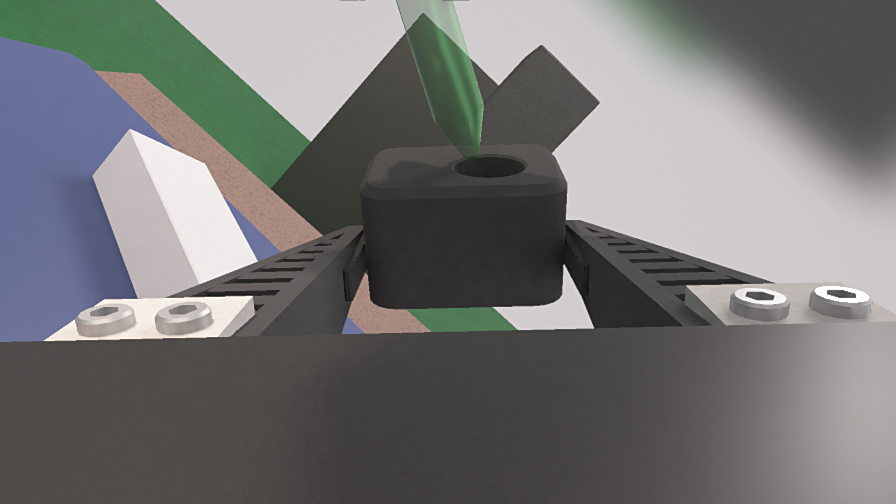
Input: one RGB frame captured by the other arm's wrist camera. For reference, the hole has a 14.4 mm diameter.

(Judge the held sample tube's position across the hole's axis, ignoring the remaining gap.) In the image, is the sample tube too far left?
Yes

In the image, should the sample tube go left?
No

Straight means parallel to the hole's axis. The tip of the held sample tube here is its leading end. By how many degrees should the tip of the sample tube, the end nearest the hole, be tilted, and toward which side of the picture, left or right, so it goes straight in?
16° to the left

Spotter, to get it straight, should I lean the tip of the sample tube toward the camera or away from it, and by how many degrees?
Away from the camera, 11°

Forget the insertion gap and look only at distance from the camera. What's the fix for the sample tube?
Move it toward the camera.

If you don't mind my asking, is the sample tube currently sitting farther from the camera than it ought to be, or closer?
farther
